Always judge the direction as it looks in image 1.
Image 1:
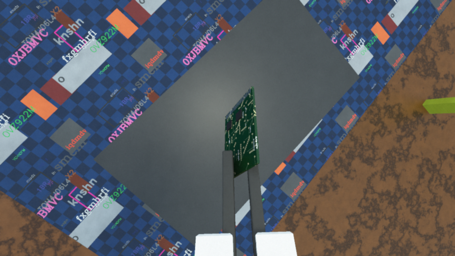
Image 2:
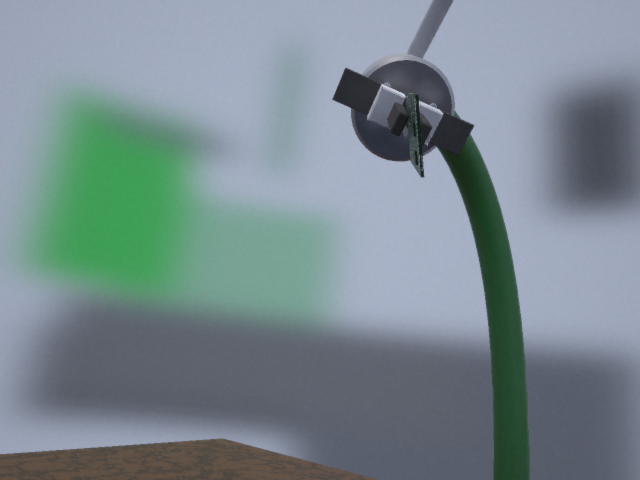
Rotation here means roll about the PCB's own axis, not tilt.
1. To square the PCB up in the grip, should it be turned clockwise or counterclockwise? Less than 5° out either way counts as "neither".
counterclockwise

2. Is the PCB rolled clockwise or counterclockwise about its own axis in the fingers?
clockwise
